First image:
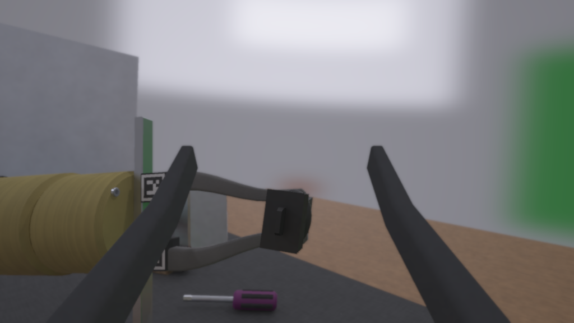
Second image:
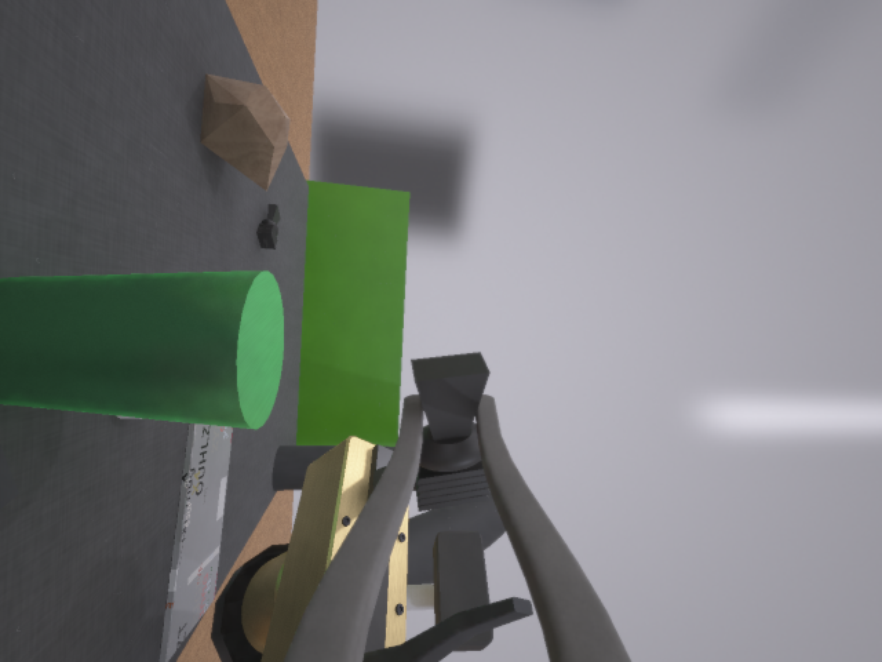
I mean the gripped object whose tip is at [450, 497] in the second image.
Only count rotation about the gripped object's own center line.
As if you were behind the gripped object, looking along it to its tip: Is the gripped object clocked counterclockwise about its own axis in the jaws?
Yes
